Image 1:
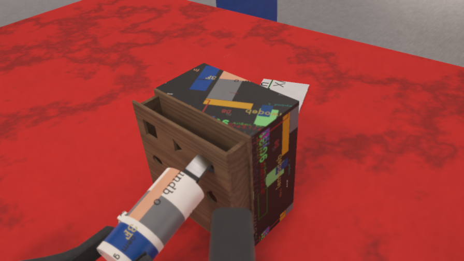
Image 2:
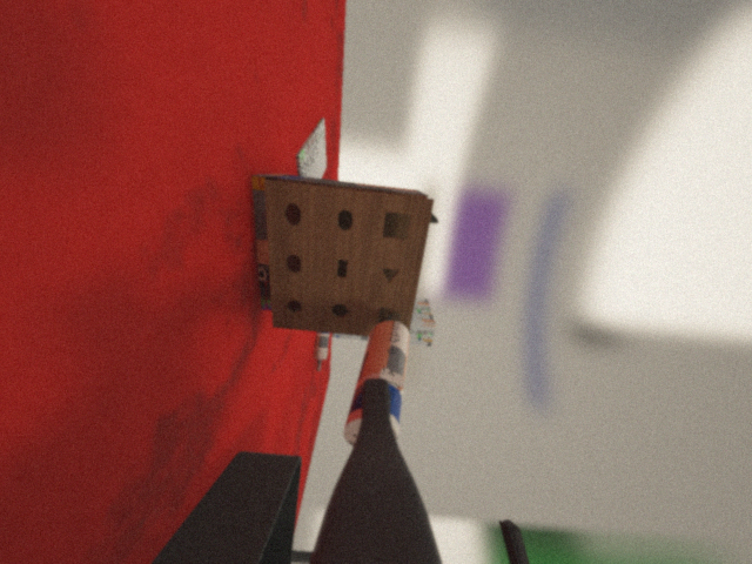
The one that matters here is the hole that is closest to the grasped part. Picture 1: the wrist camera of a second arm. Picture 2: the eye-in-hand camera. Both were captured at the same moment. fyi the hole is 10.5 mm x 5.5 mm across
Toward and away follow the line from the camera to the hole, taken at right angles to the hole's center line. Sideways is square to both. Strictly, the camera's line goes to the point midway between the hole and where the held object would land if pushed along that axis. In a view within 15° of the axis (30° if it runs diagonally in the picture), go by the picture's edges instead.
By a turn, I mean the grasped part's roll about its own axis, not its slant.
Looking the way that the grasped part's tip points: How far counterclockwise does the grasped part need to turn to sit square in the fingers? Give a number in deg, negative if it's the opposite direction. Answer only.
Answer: 28
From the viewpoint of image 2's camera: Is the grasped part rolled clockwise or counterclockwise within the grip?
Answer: Clockwise
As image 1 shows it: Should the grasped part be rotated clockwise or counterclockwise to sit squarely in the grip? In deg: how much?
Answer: Counterclockwise, 28°
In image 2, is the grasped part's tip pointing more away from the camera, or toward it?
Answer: Away
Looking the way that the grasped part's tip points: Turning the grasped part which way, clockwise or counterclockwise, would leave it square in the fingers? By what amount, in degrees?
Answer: Counterclockwise, 28°
